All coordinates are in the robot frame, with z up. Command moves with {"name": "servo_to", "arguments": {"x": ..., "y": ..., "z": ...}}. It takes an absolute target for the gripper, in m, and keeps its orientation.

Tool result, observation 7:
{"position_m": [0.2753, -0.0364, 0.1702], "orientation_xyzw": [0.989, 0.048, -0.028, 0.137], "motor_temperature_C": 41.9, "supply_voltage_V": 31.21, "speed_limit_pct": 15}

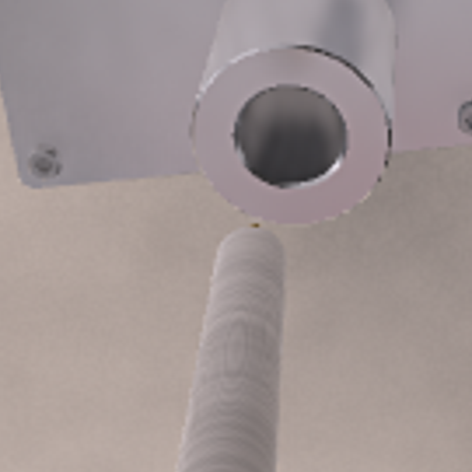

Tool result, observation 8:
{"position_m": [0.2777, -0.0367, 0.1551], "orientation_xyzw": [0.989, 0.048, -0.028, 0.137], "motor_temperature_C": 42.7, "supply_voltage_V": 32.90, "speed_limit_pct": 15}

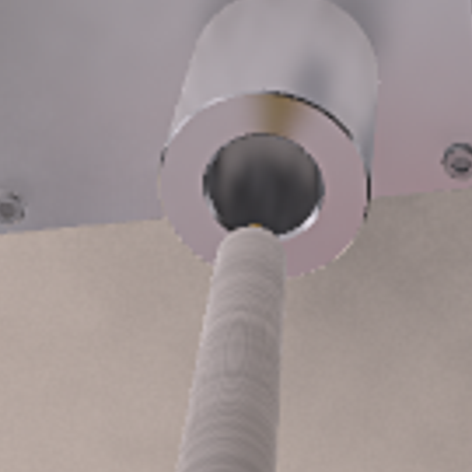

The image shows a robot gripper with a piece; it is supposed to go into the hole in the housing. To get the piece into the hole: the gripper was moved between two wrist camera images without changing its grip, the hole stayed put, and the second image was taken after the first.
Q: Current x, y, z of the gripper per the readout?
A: [0.2777, -0.0367, 0.1551]

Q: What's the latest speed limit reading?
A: 15%

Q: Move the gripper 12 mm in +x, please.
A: {"name": "servo_to", "arguments": {"x": 0.2897, "y": -0.0367, "z": 0.1551}}
